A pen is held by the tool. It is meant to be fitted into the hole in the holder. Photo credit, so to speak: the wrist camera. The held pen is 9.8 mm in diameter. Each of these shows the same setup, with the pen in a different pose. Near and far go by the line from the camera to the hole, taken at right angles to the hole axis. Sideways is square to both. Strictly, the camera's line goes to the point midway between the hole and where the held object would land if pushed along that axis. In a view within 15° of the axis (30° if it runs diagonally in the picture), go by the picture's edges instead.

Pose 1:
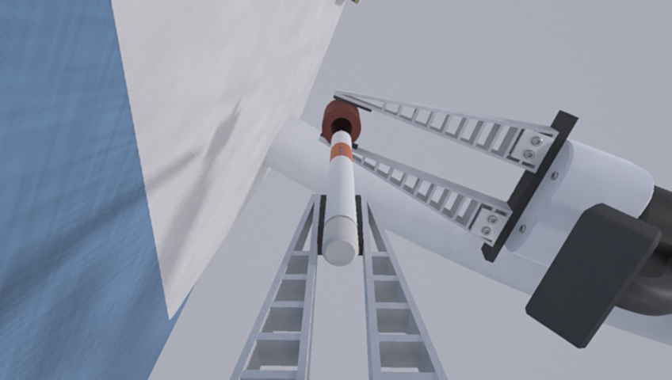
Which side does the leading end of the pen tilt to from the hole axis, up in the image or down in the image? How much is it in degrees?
0°
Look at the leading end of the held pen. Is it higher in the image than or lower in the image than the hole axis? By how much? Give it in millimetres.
0.0 mm
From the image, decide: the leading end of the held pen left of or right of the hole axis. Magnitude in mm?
0.0 mm

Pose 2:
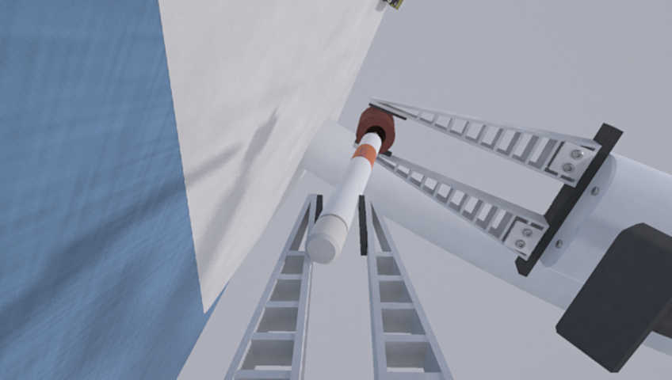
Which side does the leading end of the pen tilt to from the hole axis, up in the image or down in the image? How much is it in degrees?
0°
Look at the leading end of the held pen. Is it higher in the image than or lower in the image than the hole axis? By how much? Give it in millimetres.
Higher, 3.8 mm
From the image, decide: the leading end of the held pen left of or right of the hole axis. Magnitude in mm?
Right, 0.2 mm

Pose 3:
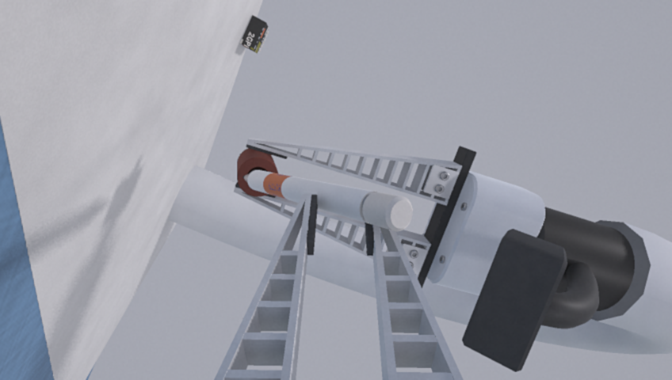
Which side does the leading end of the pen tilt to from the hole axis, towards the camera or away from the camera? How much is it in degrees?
Away, 8°
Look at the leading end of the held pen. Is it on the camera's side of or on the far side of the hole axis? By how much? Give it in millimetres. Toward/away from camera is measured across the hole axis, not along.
Camera's side, 1.9 mm
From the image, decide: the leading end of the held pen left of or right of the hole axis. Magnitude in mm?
Left, 7.4 mm

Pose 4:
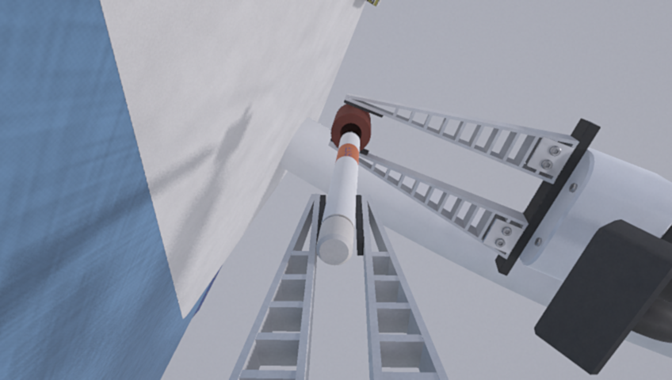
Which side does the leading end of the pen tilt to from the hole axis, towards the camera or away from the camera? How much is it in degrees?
0°
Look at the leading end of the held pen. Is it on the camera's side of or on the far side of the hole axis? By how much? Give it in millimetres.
Camera's side, 0.8 mm
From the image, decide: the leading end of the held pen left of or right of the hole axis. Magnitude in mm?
Right, 0.2 mm

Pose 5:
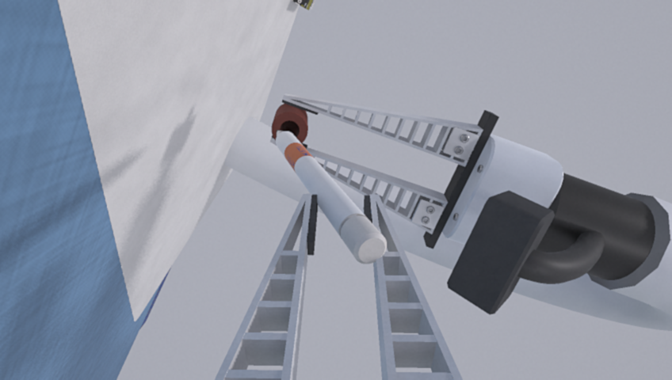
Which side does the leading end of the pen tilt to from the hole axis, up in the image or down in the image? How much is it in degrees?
Up, 1°
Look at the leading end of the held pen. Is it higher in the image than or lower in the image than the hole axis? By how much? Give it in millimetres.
Higher, 7.5 mm
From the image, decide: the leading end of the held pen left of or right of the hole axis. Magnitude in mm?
Left, 5.0 mm

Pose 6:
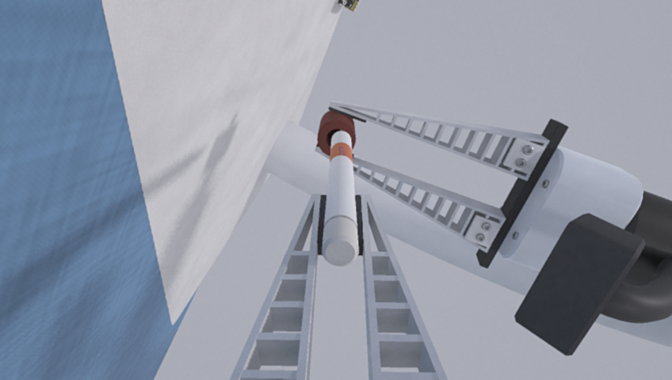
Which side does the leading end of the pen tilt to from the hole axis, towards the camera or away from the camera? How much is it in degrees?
0°
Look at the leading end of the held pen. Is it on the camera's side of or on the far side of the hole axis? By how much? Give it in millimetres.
Camera's side, 7.2 mm
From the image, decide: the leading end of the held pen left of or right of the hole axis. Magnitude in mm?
Right, 2.5 mm

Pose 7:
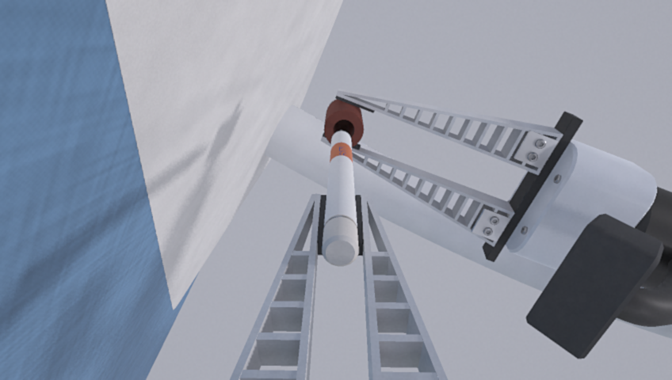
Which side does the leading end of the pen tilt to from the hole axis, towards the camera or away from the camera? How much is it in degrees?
Away, 3°
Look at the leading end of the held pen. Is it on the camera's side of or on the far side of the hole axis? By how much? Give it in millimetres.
Camera's side, 0.7 mm
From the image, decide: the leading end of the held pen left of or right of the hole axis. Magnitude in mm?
Left, 1.4 mm

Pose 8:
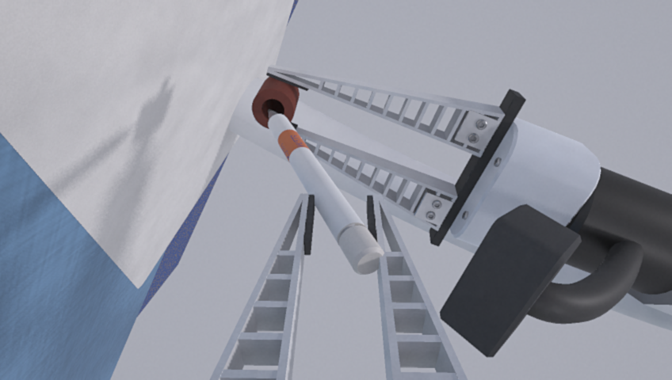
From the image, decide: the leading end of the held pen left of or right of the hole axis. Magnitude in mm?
Left, 1.7 mm
